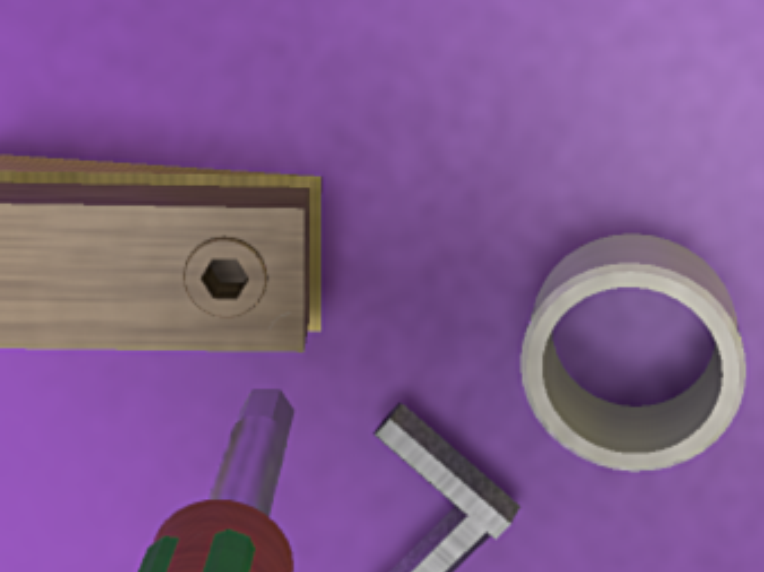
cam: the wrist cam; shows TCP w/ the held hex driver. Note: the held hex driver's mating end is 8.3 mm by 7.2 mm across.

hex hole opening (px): x=224, y=278
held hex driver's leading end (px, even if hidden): x=267, y=409
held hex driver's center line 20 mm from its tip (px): x=247, y=477
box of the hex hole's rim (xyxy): [201, 258, 247, 299]
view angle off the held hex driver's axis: 28°
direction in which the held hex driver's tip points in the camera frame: [0.02, -0.29, 0.96]
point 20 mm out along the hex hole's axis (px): x=208, y=315
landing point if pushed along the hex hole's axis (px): x=288, y=320

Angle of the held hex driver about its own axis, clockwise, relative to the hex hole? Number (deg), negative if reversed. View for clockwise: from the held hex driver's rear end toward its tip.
-2

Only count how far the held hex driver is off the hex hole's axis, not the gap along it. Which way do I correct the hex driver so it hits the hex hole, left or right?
left

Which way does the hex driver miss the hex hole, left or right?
right

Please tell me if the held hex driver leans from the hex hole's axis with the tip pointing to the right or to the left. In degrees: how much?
right, 1°

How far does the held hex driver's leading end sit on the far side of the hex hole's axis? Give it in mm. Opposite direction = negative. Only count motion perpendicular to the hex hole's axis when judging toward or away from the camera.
3.9

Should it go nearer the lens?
Yes

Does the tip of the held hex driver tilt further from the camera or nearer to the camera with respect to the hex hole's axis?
nearer
